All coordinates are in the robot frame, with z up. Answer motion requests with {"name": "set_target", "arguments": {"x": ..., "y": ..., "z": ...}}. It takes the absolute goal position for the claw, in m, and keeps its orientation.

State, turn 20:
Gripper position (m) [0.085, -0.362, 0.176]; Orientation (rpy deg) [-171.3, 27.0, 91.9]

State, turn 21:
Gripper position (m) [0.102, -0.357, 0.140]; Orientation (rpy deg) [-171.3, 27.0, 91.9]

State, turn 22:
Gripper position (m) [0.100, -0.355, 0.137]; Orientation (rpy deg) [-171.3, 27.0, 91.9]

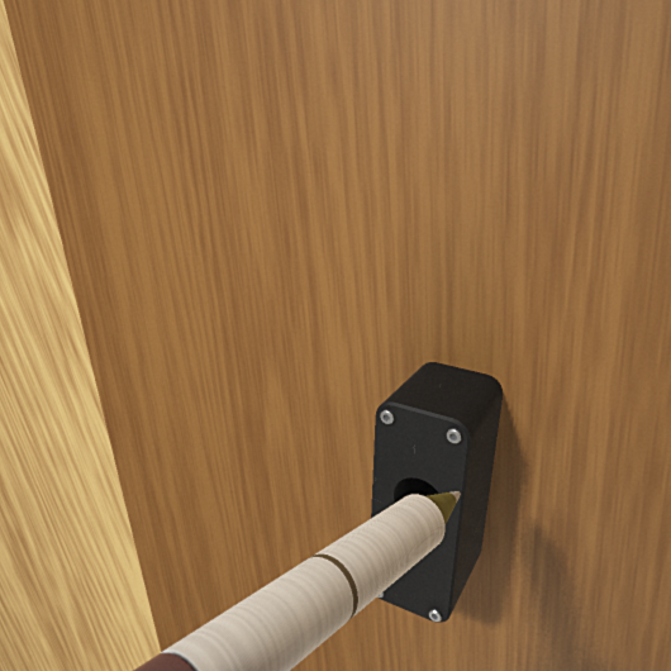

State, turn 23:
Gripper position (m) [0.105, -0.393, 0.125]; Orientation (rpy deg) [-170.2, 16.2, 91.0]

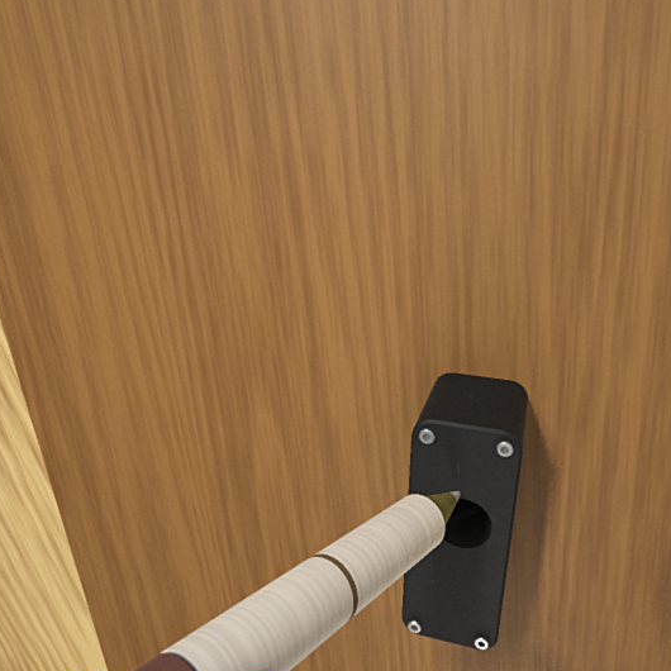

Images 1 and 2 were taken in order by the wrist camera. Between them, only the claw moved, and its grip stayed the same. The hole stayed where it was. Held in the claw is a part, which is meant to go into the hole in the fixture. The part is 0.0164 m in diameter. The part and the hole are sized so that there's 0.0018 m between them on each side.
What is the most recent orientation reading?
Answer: [-170.2, 16.2, 91.0]
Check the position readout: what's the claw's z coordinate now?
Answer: 0.125
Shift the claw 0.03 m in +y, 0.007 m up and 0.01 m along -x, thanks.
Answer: {"name": "set_target", "arguments": {"x": 0.095, "y": -0.363, "z": 0.132}}
